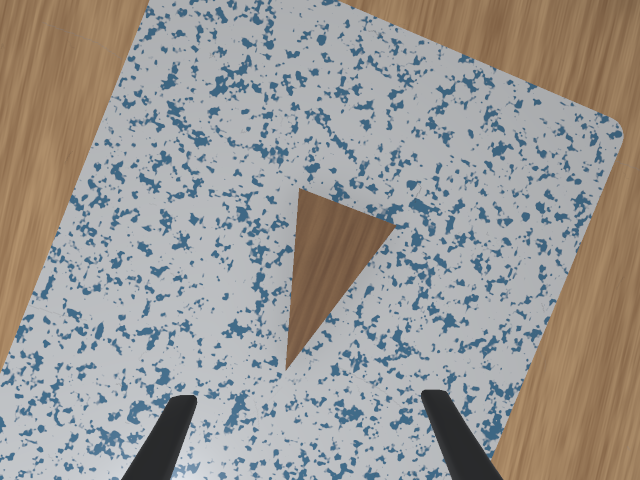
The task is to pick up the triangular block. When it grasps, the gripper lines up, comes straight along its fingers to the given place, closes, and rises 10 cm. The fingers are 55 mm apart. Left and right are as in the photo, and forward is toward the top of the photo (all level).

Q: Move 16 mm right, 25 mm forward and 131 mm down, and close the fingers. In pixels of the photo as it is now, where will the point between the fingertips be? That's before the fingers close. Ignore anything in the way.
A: [338, 259]

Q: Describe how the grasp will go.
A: It's held firmly, and lifts cleanly.

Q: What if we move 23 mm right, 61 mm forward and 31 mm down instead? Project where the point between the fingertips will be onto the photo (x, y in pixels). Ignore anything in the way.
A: [380, 167]

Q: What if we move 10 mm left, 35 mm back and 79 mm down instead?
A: [286, 405]
